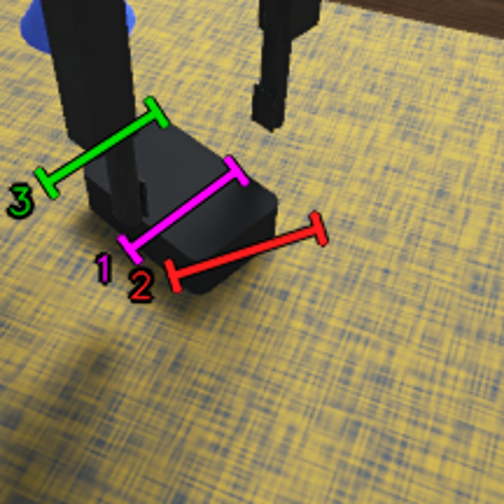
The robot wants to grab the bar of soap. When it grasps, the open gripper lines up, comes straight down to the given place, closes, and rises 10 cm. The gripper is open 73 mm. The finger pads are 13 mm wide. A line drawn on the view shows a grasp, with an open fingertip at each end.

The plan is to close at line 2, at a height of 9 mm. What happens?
It slips out as the fingers close.
